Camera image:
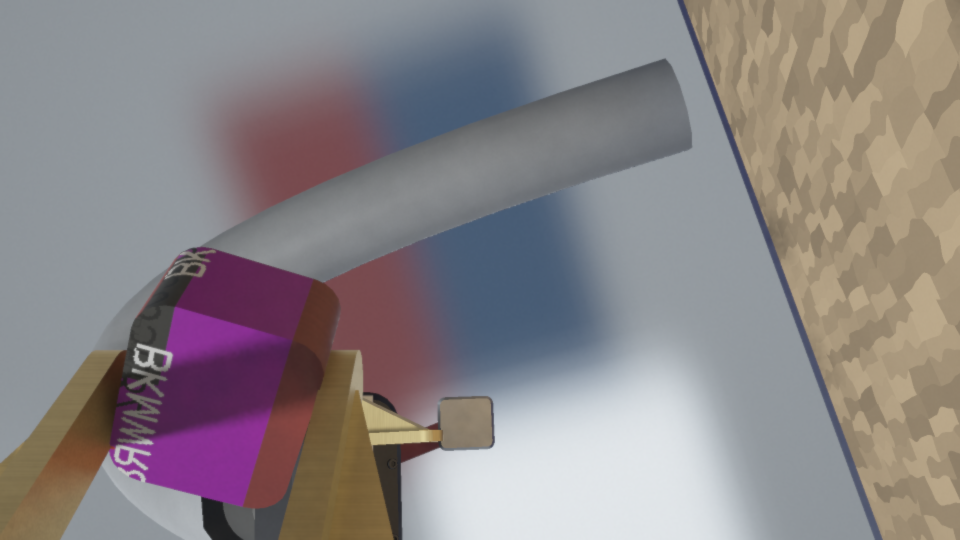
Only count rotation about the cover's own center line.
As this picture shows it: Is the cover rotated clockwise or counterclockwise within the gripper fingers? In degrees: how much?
19.6 deg clockwise
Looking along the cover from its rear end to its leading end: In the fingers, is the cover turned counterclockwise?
No
